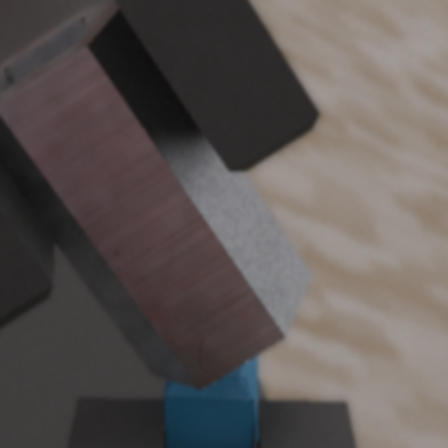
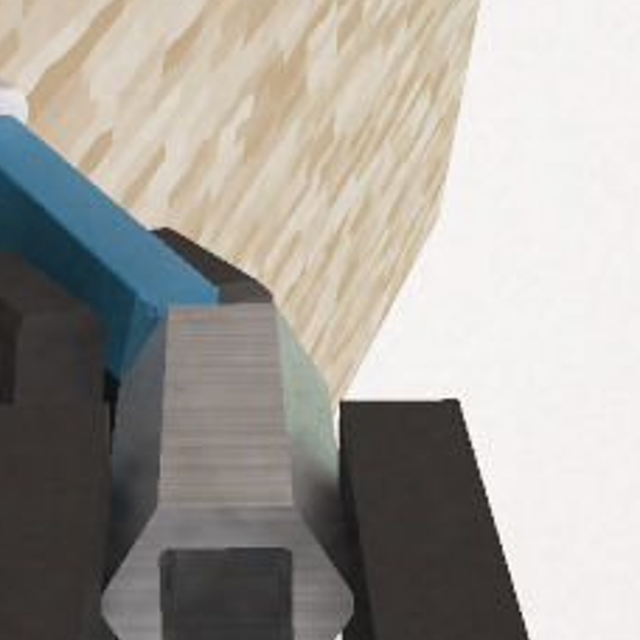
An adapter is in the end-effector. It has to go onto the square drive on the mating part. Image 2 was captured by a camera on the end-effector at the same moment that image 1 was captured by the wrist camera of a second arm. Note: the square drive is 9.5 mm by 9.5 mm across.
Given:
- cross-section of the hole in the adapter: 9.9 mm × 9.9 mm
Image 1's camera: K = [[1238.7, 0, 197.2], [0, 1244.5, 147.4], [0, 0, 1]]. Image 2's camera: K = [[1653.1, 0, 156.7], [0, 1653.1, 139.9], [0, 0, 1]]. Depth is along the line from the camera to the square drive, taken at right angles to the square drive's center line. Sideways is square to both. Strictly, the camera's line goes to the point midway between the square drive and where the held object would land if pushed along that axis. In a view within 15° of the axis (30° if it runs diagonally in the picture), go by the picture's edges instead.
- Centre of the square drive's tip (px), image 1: (212, 358)
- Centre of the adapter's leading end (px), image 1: (233, 327)
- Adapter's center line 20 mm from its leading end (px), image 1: (126, 174)
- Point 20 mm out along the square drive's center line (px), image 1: (212, 188)
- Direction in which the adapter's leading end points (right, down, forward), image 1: [0.53, 0.79, 0.30]
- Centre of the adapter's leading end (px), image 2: (223, 385)
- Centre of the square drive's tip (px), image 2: (178, 343)
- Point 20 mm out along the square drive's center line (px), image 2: (296, 452)
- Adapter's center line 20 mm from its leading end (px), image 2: (225, 500)
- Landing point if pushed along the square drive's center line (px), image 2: (195, 358)
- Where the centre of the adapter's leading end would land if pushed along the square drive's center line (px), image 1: (233, 370)

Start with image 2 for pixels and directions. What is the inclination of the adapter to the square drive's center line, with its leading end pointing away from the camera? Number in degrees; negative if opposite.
25

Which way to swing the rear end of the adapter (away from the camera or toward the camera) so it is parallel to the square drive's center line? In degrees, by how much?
25° away

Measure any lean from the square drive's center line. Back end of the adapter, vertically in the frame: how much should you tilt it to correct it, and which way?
20°, up

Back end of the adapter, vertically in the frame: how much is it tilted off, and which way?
20°, down

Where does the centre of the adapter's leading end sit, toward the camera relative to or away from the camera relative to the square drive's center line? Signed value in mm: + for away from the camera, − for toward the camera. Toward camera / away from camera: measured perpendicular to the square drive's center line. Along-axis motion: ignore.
3

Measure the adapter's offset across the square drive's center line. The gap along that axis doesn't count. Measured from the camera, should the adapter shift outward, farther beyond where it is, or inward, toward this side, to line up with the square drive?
Inward

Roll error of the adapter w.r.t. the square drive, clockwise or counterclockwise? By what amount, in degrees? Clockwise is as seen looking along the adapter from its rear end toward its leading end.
13° counterclockwise

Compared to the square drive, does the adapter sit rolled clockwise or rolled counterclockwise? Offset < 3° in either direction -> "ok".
Counterclockwise

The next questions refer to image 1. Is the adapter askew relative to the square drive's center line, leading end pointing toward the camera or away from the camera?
Toward

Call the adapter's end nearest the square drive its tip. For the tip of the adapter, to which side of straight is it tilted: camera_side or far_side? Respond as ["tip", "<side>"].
["tip", "camera_side"]

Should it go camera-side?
No.

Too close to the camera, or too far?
Too close.
